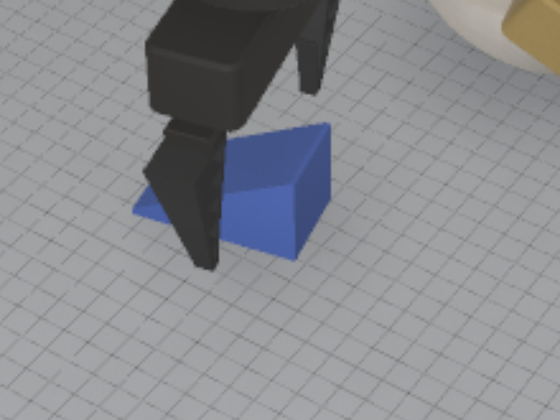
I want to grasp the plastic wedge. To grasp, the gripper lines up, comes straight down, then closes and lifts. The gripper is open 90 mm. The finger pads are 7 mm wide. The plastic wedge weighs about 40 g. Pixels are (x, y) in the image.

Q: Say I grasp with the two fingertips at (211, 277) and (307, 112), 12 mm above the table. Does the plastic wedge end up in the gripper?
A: Yes
